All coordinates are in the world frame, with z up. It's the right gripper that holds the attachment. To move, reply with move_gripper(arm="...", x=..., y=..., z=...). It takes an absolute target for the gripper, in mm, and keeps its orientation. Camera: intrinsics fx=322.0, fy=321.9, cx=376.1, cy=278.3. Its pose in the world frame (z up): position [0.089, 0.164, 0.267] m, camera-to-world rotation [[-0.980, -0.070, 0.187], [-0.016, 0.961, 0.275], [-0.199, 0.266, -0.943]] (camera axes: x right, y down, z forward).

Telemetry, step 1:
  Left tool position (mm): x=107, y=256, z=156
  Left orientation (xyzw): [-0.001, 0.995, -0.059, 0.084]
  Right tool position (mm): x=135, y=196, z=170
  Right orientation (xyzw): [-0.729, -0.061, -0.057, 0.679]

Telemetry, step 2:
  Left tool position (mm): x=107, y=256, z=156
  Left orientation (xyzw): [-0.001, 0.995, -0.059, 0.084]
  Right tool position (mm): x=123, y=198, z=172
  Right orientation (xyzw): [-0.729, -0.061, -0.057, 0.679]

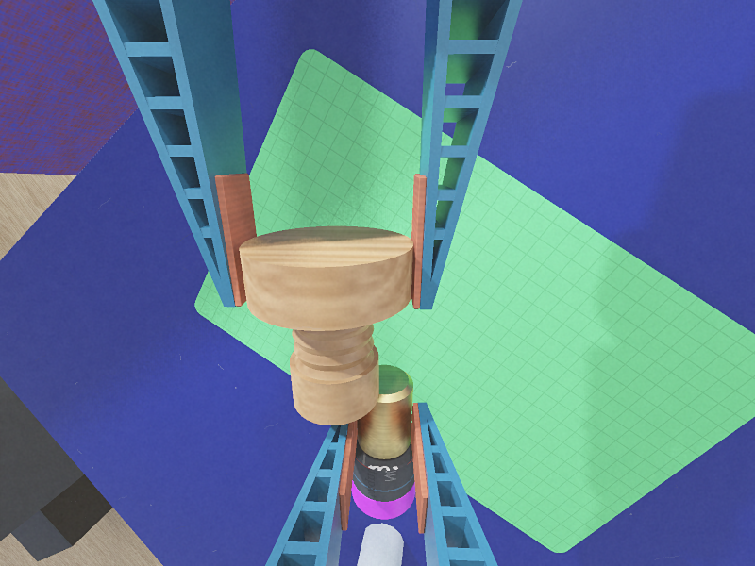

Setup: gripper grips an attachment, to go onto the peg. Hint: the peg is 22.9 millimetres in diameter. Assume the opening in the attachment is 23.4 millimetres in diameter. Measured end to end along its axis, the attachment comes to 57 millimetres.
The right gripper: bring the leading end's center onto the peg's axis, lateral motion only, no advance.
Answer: move_gripper(arm="right", x=107, y=197, z=159)
